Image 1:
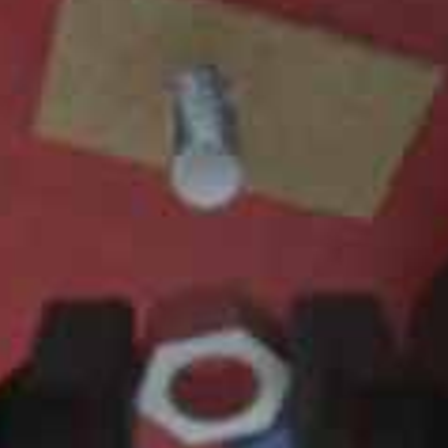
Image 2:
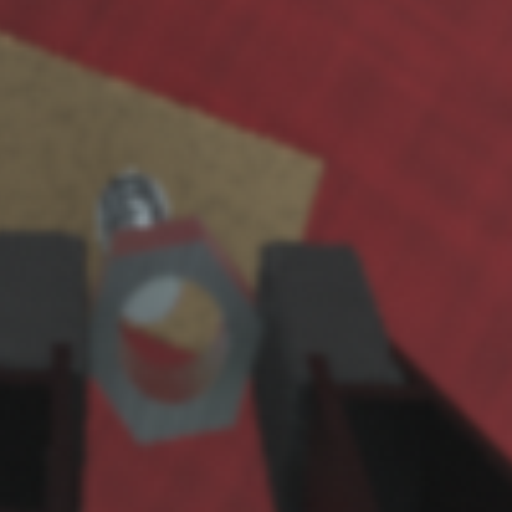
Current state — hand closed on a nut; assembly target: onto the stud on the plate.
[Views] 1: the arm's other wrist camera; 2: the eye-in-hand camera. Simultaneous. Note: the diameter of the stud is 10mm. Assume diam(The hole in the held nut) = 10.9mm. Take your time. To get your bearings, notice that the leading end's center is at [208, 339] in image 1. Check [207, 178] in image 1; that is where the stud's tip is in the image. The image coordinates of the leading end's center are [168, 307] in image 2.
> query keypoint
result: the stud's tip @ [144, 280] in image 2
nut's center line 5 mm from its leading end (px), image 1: [212, 368]
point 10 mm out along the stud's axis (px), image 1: [209, 218]
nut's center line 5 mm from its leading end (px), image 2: [170, 326]
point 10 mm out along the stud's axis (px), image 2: [150, 315]
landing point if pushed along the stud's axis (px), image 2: [150, 219]
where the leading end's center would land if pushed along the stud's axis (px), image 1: [203, 220]
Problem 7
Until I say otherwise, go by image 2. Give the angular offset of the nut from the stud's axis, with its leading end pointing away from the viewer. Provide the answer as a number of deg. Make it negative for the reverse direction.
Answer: 2
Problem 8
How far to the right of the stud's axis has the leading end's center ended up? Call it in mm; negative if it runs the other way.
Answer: 2.1
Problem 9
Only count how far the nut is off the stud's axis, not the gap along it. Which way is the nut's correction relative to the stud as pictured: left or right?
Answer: Left
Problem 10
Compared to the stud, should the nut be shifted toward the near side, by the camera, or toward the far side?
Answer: Toward the far side, 6.4 mm.
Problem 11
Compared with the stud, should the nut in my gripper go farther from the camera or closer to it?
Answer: It should go farther from the camera.
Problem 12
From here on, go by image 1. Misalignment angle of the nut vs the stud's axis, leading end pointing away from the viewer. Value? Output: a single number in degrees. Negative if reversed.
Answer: -2
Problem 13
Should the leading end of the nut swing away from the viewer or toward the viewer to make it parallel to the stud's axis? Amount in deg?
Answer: away, 2°
